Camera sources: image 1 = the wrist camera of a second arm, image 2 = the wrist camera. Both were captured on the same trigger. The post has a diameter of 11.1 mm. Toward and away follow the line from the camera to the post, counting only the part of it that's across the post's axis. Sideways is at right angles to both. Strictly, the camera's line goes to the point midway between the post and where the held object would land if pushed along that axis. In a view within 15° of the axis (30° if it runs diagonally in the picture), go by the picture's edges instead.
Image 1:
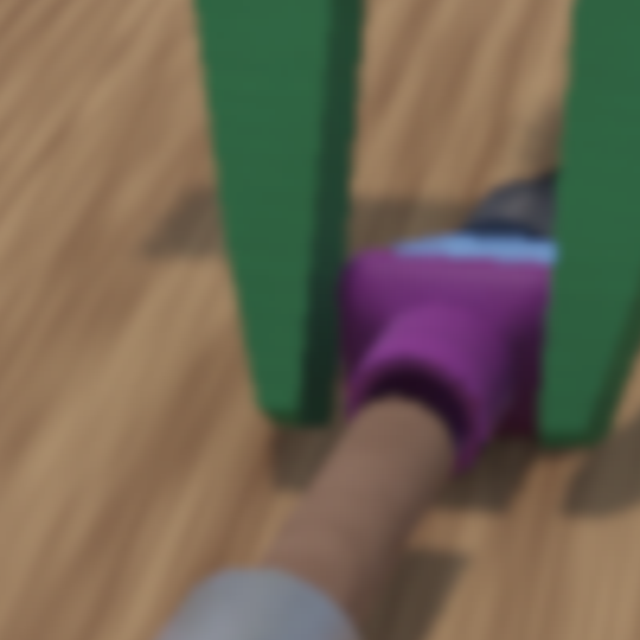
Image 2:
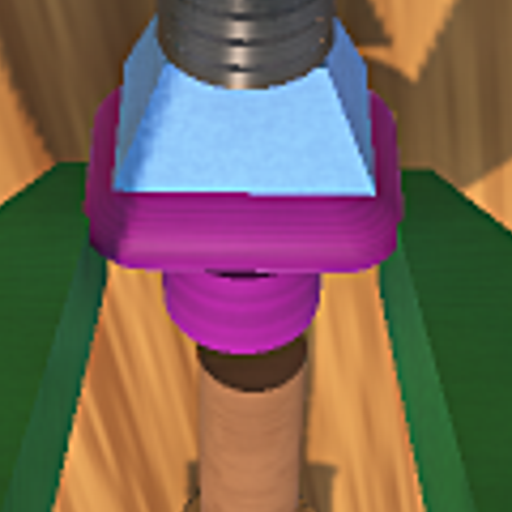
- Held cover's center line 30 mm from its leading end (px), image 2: (245, 67)
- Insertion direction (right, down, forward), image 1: [-0.25, 0.40, -0.88]

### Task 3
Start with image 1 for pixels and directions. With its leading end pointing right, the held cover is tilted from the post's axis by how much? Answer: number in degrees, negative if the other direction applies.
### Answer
0
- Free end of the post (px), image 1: (401, 449)
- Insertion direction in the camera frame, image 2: [0.00, 0.76, 0.65]

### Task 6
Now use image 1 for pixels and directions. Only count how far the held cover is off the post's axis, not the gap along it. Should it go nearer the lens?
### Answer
Yes

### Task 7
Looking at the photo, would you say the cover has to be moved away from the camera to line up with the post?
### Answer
No
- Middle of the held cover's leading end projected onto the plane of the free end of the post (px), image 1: (391, 455)
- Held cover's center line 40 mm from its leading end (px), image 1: (518, 256)
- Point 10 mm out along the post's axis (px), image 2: (253, 282)
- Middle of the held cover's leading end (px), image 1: (414, 419)
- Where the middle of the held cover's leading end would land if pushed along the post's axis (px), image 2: (241, 339)
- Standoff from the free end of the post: 7.7 mm
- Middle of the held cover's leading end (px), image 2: (242, 290)
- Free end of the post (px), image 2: (252, 345)

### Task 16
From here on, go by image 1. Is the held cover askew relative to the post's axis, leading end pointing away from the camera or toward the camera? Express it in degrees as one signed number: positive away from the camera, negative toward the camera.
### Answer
0

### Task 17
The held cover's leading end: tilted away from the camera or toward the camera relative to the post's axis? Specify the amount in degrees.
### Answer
0°
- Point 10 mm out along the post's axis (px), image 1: (430, 403)
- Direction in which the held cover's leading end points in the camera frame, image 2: [0.00, 0.76, 0.65]
